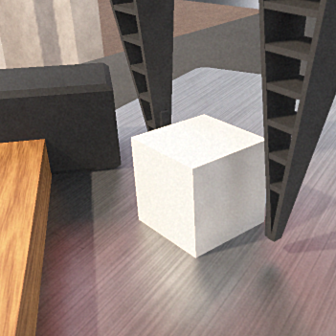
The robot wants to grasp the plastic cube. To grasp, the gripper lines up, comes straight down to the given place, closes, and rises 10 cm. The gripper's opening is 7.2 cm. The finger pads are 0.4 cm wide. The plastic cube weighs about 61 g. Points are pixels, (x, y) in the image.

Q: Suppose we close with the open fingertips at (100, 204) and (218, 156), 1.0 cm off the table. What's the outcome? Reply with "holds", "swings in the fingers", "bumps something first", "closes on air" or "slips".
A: closes on air
